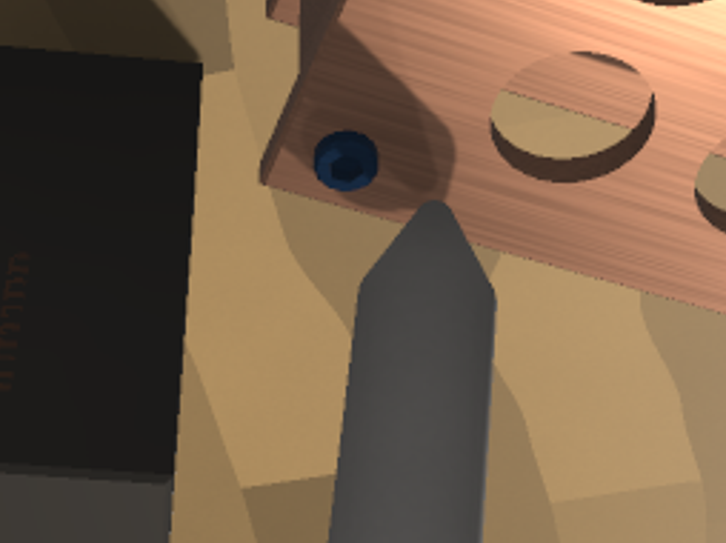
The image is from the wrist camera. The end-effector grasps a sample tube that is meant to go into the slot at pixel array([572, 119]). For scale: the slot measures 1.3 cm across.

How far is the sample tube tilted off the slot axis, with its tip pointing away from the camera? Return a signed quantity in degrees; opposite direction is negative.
-1.9
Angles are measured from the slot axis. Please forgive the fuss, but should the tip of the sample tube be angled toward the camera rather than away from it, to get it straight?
No
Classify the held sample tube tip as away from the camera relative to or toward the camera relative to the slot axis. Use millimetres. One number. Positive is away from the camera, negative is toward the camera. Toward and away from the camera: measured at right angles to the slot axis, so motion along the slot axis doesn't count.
7
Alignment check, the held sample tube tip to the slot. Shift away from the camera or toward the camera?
Toward
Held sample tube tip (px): (435,212)
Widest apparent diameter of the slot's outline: 168 px
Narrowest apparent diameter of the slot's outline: 129 px
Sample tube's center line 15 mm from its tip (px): (422,351)
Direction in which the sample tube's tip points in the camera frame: [0.10, -0.80, 0.59]
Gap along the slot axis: 1 mm
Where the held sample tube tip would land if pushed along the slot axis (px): (434,201)
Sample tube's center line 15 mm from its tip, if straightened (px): (441,346)
